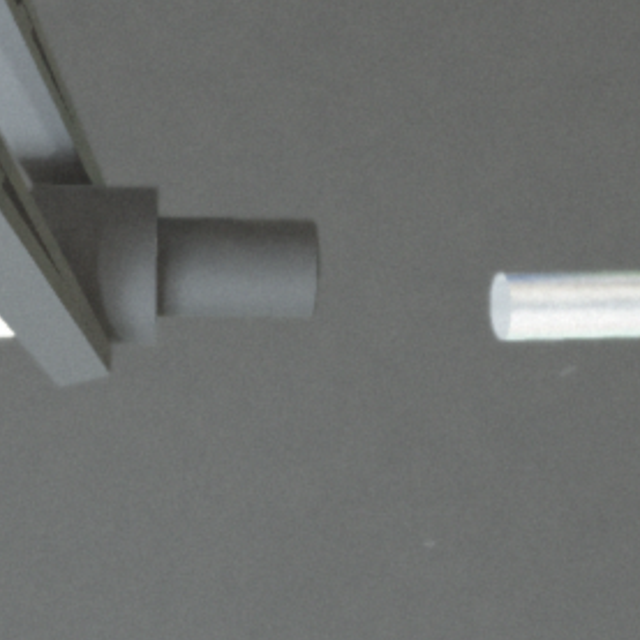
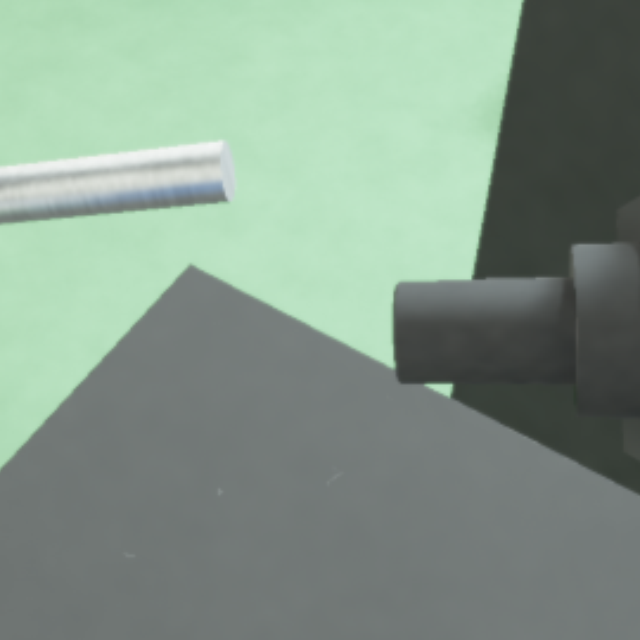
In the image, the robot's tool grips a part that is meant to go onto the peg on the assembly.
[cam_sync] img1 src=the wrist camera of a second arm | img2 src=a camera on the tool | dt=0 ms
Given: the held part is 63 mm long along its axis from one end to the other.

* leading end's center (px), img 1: (313, 268)
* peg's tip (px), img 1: (501, 306)
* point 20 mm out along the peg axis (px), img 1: (278, 312)
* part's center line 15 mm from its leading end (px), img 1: (168, 266)
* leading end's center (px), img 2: (397, 332)
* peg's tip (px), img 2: (228, 171)
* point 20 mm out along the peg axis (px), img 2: (444, 147)
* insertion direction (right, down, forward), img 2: [-0.93, 0.07, 0.35]
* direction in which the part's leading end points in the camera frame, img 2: [-0.93, 0.02, 0.36]
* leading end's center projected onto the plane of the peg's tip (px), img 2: (260, 340)
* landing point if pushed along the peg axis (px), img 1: (442, 265)
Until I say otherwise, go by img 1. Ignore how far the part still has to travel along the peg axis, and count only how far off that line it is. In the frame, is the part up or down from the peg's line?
It's up from the line in the frame.
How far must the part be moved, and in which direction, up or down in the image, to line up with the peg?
4.1 mm down
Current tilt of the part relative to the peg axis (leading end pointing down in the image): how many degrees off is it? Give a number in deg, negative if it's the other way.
2
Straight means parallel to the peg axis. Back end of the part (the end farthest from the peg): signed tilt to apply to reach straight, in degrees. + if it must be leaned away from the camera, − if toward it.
-2°
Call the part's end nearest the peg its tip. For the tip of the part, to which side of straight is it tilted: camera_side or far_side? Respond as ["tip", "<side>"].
["tip", "camera_side"]
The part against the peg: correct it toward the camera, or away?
toward the camera
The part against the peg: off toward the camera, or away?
away
